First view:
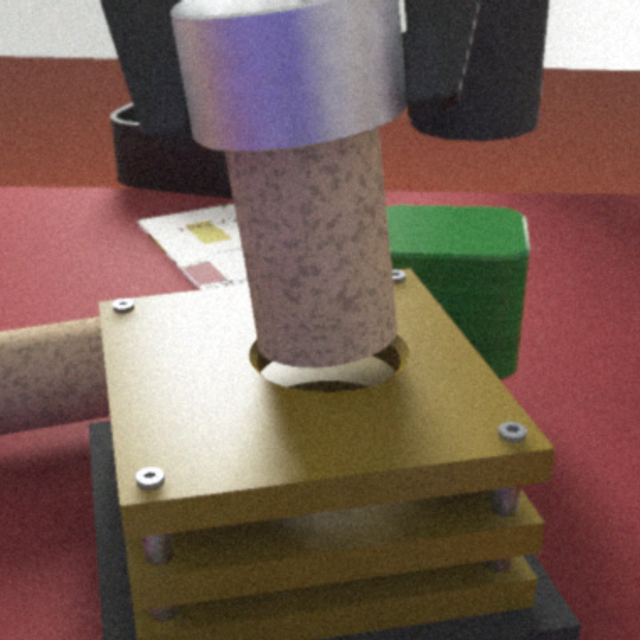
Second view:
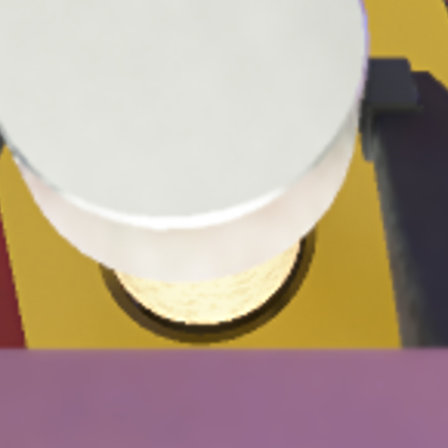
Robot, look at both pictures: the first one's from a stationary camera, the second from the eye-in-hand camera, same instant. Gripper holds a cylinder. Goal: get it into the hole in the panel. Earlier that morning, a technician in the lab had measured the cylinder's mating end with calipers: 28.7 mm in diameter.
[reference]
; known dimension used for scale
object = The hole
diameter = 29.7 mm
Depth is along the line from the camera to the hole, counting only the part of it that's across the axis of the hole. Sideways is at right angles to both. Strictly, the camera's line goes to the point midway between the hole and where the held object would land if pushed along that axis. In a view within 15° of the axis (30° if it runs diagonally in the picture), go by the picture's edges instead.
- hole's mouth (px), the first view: (328, 352)
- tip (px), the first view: (326, 334)
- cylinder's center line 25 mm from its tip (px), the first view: (311, 218)
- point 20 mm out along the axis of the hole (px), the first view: (328, 261)
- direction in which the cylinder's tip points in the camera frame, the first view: [0.16, 0.86, 0.48]
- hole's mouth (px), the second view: (205, 231)
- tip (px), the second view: (203, 224)
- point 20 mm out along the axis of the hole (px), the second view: (182, 189)
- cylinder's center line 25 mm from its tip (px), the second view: (194, 169)
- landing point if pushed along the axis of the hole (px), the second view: (207, 232)
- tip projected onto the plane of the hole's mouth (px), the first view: (326, 351)
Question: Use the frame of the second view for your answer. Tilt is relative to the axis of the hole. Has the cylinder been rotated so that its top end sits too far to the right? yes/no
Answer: yes
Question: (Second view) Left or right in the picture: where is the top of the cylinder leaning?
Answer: Right
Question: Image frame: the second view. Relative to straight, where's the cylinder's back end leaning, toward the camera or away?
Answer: It's leaning toward the camera.
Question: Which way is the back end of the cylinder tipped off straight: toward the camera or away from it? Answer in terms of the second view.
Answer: The back end is tipped toward the camera.
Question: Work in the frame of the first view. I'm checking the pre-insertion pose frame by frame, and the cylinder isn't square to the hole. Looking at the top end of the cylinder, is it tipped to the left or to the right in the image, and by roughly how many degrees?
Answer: To the left, about 7°
